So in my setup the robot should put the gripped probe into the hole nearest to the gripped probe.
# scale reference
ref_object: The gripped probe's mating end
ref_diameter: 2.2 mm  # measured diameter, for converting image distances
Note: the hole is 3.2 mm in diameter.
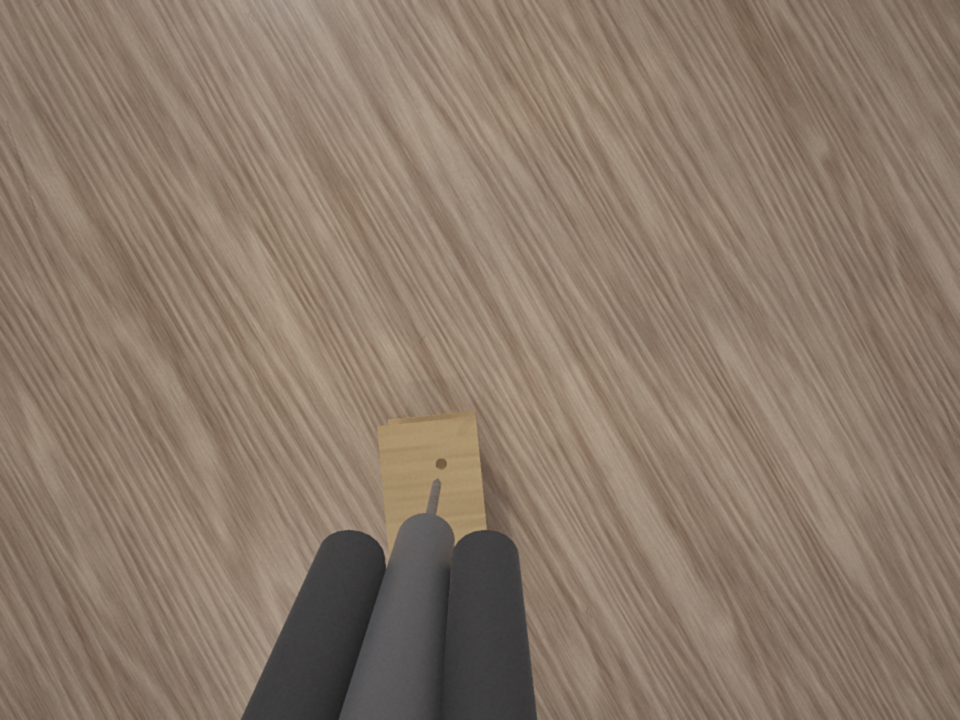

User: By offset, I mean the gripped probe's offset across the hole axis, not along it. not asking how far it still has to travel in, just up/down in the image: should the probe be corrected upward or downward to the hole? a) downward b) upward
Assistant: b
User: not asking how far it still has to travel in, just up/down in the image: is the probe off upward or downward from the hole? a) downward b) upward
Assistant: a
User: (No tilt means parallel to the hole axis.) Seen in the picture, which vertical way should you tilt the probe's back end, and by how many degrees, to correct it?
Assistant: Up, 10°
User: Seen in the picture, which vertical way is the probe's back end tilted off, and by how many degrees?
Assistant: Down, 10°
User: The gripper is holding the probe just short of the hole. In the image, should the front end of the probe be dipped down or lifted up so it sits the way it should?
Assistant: down
